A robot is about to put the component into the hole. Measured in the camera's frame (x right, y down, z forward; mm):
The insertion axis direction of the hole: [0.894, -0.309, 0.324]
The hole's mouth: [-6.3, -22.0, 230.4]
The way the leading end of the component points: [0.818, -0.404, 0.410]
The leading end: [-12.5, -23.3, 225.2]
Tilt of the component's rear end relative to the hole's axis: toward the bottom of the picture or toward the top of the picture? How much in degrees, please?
Down, 6°

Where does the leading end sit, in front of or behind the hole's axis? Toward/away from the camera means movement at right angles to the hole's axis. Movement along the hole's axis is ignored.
In front

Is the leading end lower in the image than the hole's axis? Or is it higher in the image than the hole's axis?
Higher

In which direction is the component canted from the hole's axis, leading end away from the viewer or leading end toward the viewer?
Away
